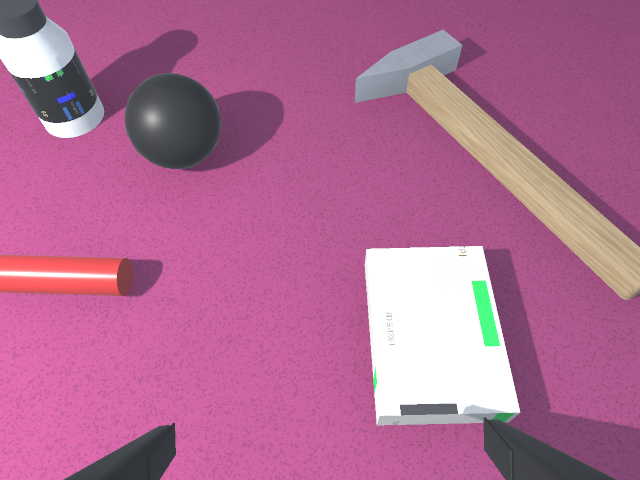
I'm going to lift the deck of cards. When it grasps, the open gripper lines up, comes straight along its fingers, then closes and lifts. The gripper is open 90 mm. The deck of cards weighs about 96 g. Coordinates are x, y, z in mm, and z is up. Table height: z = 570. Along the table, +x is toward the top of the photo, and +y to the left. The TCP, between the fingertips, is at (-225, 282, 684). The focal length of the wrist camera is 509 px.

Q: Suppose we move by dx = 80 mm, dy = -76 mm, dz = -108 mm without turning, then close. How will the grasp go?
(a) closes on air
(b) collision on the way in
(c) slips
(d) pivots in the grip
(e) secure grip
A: b

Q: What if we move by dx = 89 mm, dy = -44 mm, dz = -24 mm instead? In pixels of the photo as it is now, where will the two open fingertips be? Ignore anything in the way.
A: (325, 231) and (537, 227)
